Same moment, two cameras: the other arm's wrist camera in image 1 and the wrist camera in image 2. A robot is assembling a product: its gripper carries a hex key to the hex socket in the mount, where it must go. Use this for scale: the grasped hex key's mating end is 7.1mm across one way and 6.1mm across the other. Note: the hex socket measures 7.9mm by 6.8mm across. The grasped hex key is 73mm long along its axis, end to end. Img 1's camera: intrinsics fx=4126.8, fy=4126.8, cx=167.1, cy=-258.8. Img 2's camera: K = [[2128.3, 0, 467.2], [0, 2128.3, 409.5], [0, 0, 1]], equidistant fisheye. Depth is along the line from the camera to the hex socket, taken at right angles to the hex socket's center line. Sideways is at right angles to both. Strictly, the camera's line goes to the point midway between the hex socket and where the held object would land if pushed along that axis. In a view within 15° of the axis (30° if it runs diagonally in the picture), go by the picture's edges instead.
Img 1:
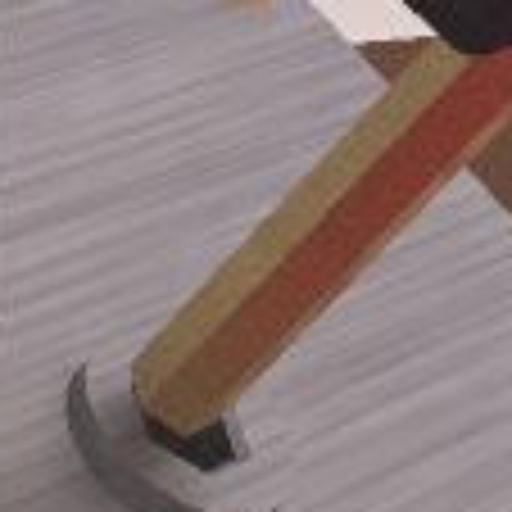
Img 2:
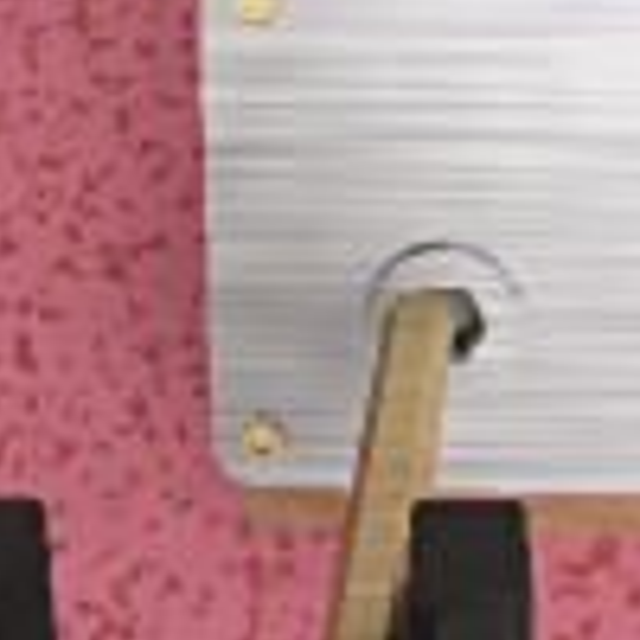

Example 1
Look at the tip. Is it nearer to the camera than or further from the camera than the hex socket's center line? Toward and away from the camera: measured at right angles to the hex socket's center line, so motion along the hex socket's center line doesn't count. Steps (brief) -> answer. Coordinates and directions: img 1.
Img 1: tip at [169, 396], hex socket at [191, 420]
Img 2: tip at [420, 316], hex socket at [443, 325]
Let g be the gap along the axis, d the offset away from img 1's camera, and s the offset to the right in img 1
s ≈ -2.1 mm
In img 1 it looks 0.4 mm out along the axis: 0.81 g + 0.59 d = 0.4
In img 2 it looks -2.4 mm across the axis (right is positive): 0.92 d + 0.38 s = -2.4
Solving: g = 1.8 mm, d = -1.7 mm
Answer: nearer
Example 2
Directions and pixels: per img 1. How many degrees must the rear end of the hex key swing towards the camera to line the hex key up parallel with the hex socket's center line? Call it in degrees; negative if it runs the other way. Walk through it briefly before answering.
If it were straight, the hex key would be seen about 54° from end-on
It's seen about 51° from end-on
Its rear end leans 54 - 51 = 3° nearer to the camera, so its tip points further from the camera
Answer: -3
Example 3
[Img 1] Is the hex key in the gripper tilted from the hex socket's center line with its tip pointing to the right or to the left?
left
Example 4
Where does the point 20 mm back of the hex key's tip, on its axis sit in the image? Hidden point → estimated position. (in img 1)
[340, 217]
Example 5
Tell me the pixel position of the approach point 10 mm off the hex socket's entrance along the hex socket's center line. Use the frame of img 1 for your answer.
[268, 321]
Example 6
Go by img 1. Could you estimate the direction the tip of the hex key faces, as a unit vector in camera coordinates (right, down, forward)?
[-0.54, 0.65, 0.53]
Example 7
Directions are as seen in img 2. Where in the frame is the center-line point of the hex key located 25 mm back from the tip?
[400, 434]
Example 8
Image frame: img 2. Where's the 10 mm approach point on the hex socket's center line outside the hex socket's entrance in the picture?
[440, 360]
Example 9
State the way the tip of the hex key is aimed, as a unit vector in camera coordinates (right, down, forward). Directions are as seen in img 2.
[0.05, -0.46, 0.89]
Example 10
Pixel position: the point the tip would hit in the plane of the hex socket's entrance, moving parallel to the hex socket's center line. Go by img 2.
[420, 311]
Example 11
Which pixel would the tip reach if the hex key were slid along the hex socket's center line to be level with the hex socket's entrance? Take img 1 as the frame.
[156, 412]
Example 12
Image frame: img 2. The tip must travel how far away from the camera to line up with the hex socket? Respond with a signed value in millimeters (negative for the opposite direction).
1.3
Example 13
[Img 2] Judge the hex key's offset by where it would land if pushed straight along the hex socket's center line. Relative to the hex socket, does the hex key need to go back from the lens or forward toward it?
Back from the lens, 1.3 mm.
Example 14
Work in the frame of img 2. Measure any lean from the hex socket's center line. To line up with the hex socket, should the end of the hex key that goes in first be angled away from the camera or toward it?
away
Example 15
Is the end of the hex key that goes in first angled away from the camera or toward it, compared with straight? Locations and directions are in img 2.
toward
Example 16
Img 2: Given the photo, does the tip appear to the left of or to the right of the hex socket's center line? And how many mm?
2.4 mm left
